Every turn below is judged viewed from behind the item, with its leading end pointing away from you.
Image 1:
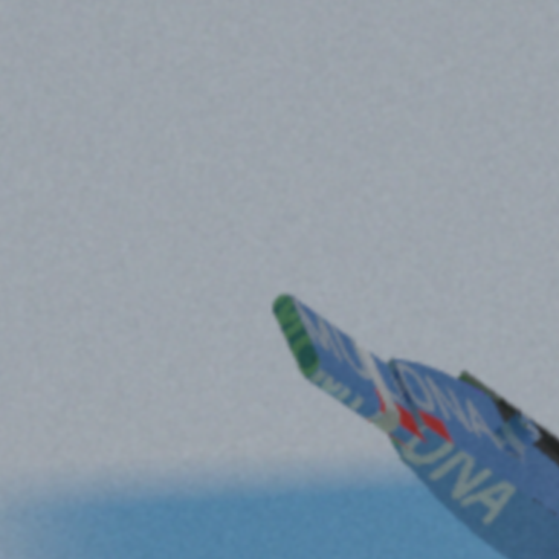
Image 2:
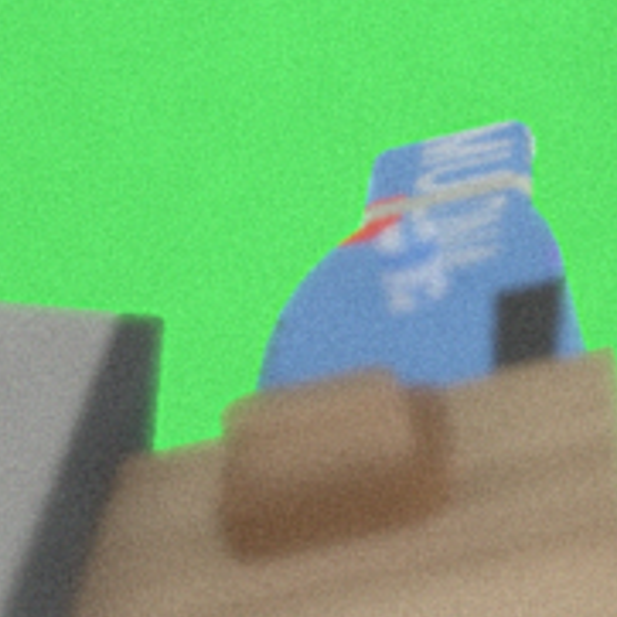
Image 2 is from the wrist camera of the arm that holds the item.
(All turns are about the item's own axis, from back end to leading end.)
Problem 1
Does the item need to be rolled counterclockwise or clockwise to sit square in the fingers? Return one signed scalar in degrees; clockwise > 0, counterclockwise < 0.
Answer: 20
